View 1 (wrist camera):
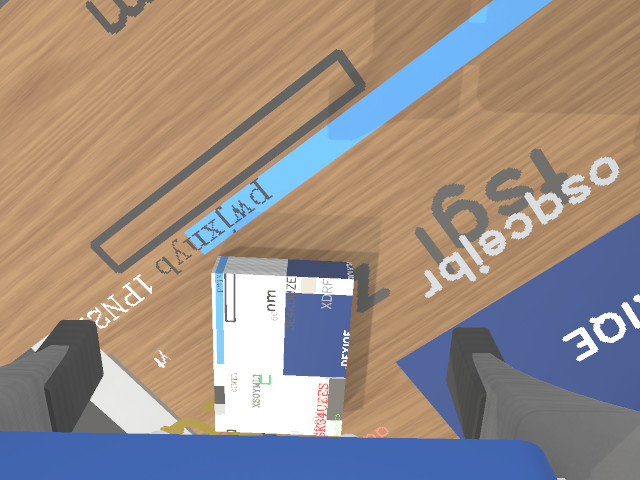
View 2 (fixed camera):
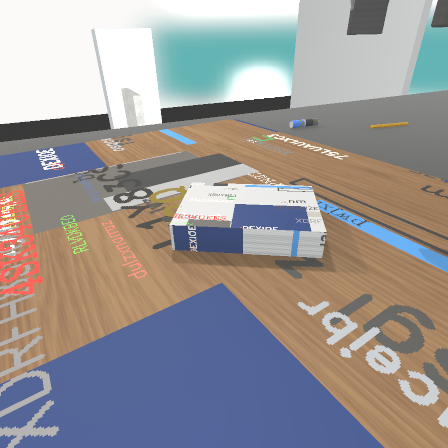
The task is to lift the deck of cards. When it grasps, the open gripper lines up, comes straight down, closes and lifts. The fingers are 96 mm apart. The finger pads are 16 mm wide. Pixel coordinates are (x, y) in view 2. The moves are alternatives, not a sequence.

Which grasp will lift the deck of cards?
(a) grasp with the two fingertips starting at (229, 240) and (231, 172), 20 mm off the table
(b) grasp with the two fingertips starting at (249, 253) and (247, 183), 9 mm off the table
(b)

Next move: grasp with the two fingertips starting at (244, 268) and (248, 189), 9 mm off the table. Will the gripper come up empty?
No

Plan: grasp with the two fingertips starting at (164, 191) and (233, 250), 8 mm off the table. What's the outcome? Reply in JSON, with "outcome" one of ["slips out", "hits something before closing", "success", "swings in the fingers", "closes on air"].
{"outcome": "slips out"}
